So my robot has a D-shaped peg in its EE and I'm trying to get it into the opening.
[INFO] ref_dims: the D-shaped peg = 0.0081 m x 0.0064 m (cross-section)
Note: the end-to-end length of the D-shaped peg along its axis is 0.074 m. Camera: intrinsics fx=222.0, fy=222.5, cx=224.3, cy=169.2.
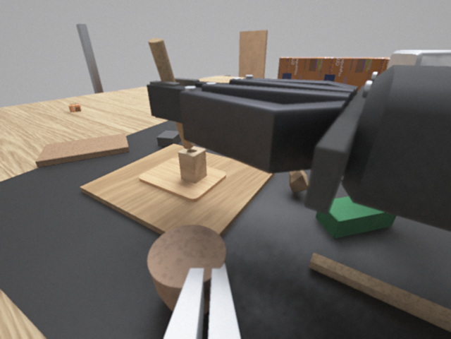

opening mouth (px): [191, 150]
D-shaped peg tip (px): [188, 146]
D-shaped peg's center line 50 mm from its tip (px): [169, 84]
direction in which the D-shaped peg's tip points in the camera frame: [0.11, 0.66, 0.74]
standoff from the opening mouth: 4.9 mm
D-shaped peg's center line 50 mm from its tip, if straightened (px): [182, 75]
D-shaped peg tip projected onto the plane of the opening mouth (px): [189, 151]
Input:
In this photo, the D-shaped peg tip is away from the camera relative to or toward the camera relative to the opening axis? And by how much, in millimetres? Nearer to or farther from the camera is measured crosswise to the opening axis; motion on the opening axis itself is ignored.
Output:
toward, 2.6 mm
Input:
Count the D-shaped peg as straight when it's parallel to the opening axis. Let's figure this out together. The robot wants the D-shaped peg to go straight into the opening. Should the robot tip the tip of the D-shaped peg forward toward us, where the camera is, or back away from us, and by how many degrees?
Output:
Forward toward us, 19 degrees.
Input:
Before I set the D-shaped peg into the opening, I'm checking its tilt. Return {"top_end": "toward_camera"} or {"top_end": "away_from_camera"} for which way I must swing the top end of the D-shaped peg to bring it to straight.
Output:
{"top_end": "away_from_camera"}
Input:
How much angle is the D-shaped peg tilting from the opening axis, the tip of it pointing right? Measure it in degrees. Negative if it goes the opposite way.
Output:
+9
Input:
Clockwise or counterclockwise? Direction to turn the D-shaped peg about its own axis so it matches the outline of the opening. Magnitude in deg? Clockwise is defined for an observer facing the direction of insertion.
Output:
Unclear from this view: probably between 12 deg clockwise and 32 deg counterclockwise. I'd look again from closer, or from another side.
